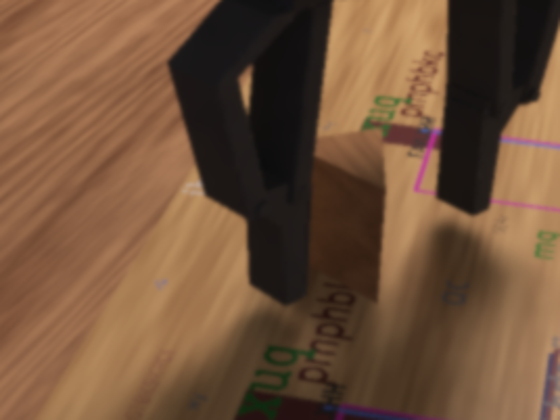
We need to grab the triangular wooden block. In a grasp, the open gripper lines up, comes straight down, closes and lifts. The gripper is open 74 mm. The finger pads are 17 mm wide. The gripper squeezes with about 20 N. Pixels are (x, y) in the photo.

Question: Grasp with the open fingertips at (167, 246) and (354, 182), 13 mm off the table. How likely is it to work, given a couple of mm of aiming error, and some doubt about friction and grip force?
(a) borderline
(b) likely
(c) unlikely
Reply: c
